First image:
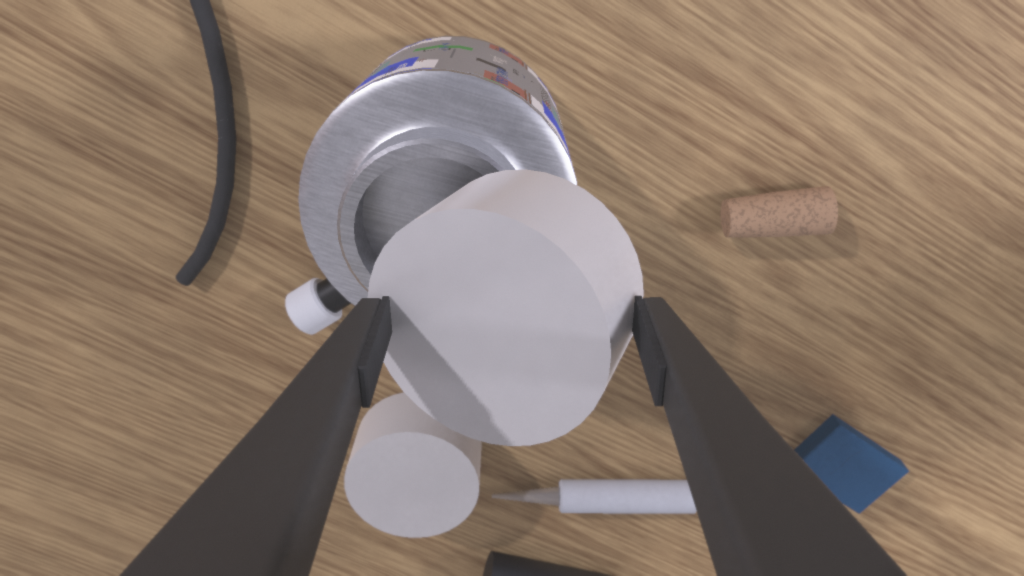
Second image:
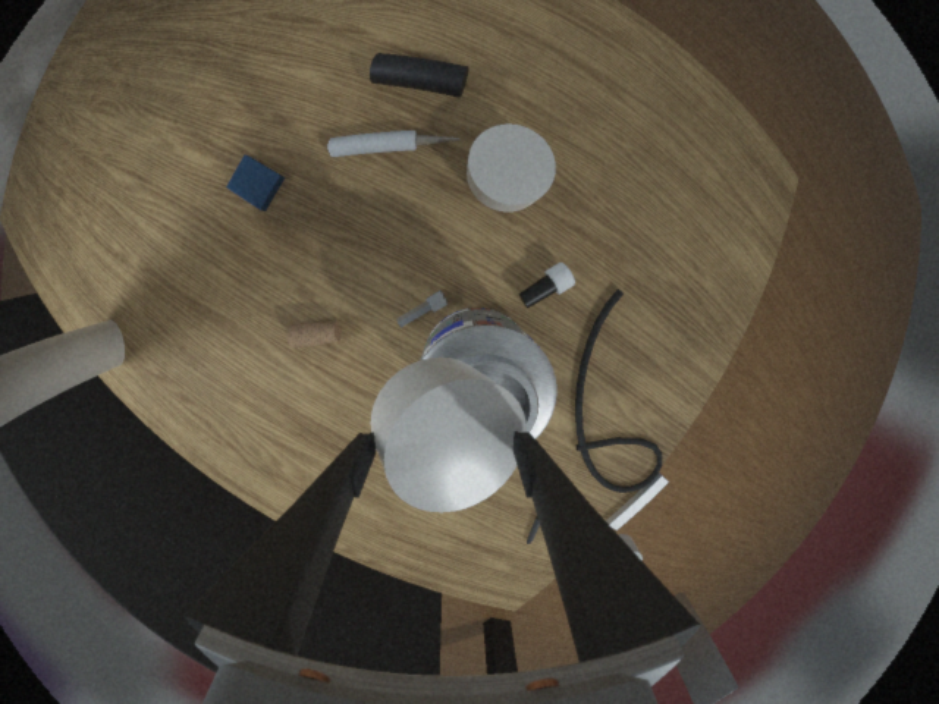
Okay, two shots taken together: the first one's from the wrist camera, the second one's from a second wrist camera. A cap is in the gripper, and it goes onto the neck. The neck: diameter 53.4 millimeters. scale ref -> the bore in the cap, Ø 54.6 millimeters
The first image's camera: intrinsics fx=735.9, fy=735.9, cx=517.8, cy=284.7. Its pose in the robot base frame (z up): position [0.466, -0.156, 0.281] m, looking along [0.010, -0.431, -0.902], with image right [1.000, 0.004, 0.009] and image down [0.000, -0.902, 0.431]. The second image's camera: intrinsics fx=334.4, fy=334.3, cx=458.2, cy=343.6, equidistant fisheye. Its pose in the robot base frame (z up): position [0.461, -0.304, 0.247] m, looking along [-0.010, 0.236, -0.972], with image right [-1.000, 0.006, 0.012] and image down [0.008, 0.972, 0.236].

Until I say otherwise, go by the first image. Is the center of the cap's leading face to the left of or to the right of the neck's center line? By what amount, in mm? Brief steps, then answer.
Leading end at (530, 280), neck at (434, 235)
Gap along the axis ≈ 18.3 mm
Pushed straight on, it lands at (529, 252)
Its miss has a component of 96.2 px to the right
Scale that way ≈ 3.63 px/mm
Offset = 96.2 / 3.63 = 26.5 mm
Answer: Right, 26.5 mm
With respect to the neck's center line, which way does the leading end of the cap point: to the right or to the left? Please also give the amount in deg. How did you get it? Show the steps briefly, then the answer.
Leading end at (530, 280)
30 mm back along its center line: (483, 334)
If it were straight, that would be at (533, 338)
The difference has a component of 50.6 px to the left
At about 4.55 px/mm, that's 50.6 / 4.55 = 11.1 mm
Its tail end leans asin(11.1 / 30) = 22° that way, so its leading end points to the right
Answer: Right, 22°
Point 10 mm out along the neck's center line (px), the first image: (430, 249)
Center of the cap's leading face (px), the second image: (434, 419)
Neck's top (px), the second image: (488, 411)
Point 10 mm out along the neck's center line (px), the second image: (490, 420)
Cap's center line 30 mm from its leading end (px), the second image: (460, 451)
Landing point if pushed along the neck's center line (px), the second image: (436, 403)
